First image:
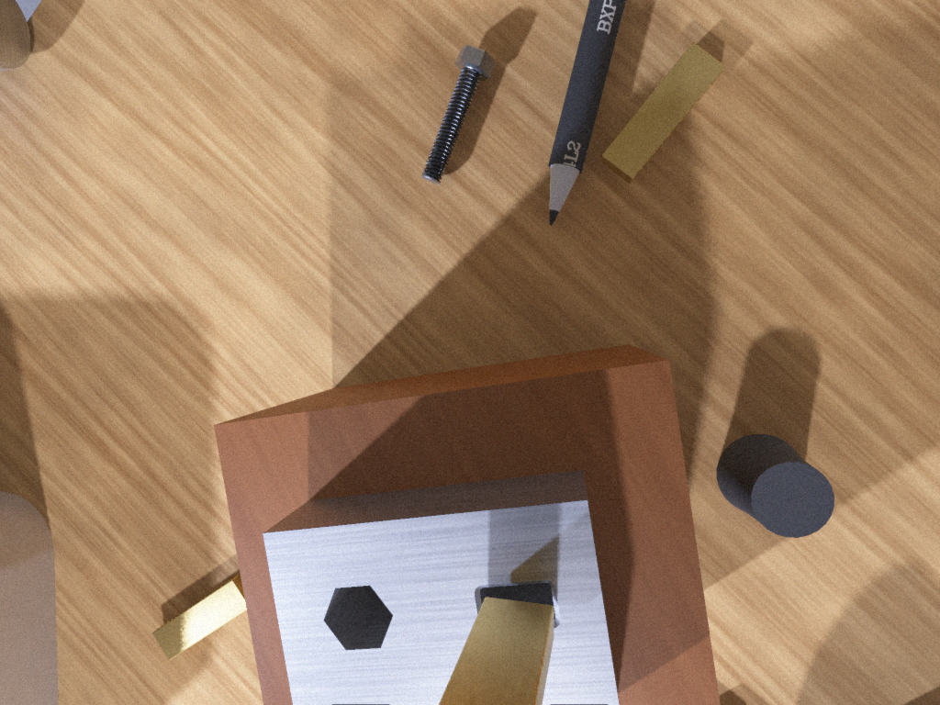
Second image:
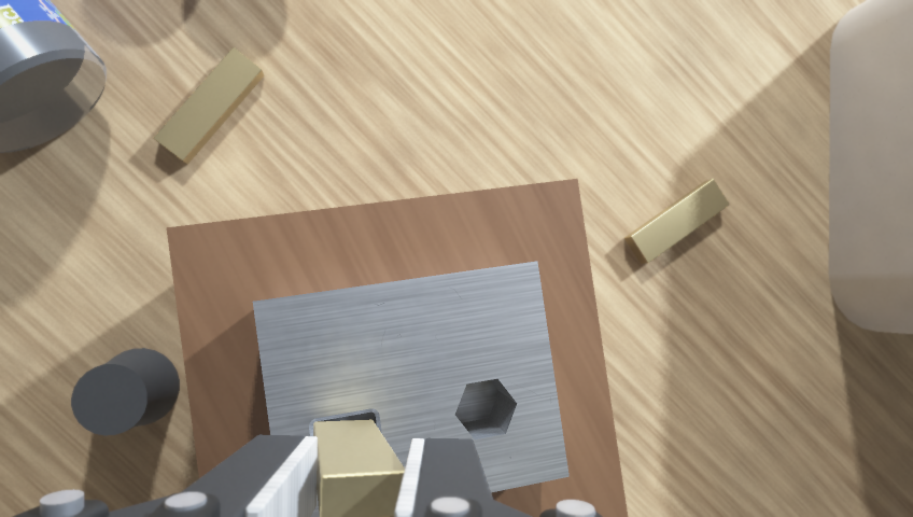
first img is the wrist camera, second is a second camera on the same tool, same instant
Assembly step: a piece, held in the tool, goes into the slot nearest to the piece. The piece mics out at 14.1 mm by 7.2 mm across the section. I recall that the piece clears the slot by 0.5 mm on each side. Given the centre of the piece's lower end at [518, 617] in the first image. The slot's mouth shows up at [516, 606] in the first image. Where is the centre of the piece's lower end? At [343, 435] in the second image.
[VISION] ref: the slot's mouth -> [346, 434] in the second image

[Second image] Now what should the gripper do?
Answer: Tilt the piece's rear end 5.1° left, pivoting on its tip. Twist it 8.9° counterclockwise, as seen from its rear end. Move the piece 1 mm right. Then push it straight in.
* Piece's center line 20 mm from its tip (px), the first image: [499, 683]
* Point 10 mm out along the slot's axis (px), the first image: [512, 634]
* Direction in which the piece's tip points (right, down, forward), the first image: [0.25, -0.09, 0.96]
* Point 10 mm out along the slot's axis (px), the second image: [345, 444]
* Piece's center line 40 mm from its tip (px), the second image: [360, 483]
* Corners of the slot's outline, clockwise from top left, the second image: [312, 423], [374, 412], [379, 445], [317, 456]
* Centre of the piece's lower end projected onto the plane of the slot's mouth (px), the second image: [343, 432]
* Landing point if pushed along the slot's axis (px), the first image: [520, 608]
